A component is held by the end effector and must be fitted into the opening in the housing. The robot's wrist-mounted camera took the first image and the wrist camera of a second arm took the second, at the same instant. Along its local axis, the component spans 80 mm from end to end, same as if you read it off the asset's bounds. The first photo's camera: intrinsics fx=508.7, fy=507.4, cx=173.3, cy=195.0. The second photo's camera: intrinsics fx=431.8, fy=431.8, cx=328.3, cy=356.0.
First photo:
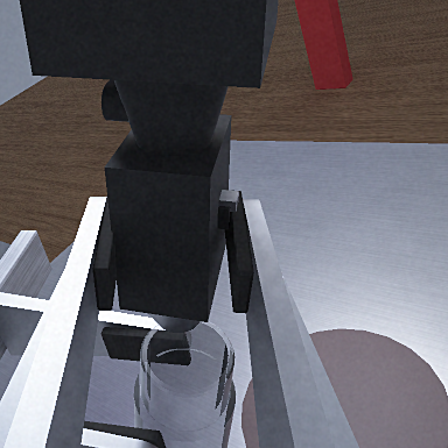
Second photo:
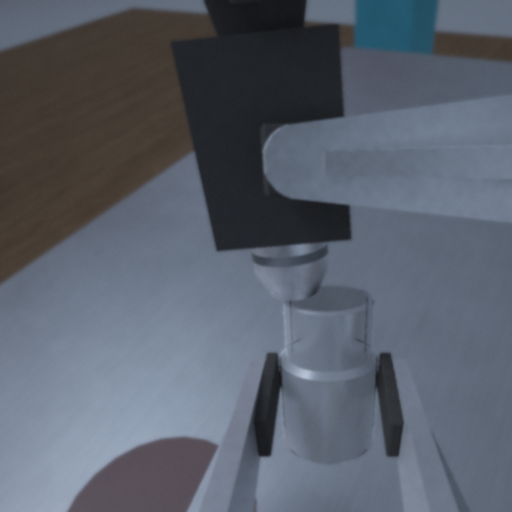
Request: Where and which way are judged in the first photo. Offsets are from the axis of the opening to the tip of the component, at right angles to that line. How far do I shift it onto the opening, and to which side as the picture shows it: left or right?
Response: 2.3 mm to the right

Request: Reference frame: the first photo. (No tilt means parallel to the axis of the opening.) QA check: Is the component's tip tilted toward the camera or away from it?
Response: The tip is tilted 6° toward the camera.

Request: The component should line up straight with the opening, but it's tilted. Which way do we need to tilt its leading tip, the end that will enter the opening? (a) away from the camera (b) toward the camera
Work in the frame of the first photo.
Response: a

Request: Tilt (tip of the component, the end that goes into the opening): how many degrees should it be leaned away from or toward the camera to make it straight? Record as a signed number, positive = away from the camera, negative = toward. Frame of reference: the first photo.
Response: 6°

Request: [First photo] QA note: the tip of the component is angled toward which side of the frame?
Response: Right

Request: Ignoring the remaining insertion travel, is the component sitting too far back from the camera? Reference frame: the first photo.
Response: Yes.

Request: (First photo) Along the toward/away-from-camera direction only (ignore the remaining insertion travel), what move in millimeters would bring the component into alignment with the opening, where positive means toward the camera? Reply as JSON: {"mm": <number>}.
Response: {"mm": 6.8}
